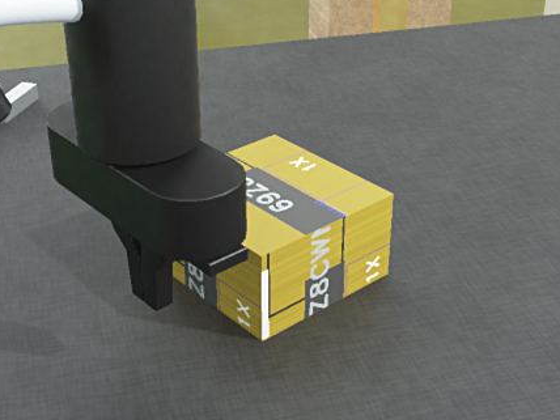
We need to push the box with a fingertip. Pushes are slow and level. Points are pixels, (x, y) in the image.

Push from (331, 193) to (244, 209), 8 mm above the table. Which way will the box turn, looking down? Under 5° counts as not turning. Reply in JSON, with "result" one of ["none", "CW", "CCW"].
{"result": "CCW"}

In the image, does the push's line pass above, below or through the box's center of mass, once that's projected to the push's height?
Above it

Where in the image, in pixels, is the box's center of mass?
(268, 229)

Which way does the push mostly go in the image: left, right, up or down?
left
